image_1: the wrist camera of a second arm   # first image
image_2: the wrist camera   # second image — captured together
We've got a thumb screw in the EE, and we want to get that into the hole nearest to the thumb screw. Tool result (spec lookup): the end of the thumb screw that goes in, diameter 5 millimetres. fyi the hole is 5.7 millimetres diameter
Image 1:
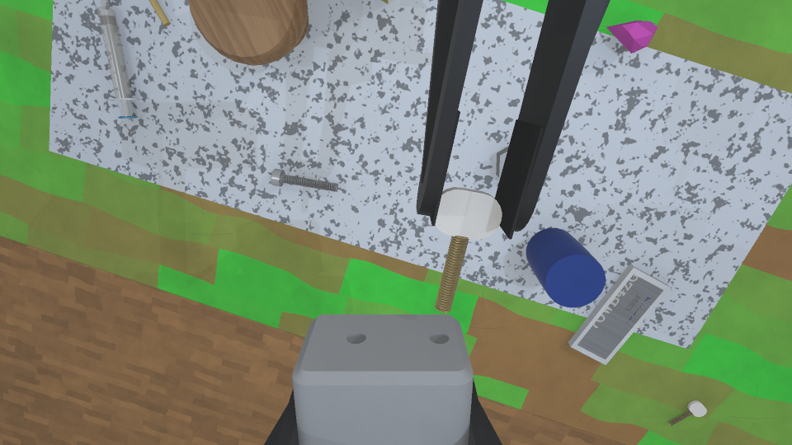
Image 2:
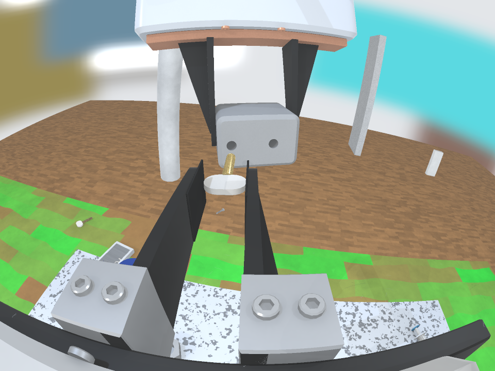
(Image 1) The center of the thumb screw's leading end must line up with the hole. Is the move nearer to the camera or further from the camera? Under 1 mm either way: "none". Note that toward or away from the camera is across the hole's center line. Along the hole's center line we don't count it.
Nearer
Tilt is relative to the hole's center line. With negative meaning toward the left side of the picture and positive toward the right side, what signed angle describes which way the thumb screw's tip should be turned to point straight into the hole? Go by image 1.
+10°
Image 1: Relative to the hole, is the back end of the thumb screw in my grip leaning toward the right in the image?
Yes
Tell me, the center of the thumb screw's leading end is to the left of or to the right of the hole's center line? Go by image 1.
Right
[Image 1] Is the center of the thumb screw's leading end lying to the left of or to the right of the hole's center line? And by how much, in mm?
Right, 0.6 mm
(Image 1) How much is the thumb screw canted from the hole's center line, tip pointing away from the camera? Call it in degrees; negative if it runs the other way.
-2
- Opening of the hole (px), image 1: [439, 337]
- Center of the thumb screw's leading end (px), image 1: [442, 308]
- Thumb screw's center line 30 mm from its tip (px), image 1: [466, 213]
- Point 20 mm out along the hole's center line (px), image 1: [441, 276]
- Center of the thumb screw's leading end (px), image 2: [231, 157]
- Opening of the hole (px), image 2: [231, 145]
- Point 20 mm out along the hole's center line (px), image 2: [235, 159]
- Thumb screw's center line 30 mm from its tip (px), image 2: [225, 184]
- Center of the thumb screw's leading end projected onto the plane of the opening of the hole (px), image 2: [229, 152]
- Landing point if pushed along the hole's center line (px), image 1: [441, 330]
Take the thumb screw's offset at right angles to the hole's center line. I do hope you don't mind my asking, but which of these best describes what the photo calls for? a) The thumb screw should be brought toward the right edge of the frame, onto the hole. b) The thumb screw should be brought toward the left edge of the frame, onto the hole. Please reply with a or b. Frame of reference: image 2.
a
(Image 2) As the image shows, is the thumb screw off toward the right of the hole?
No
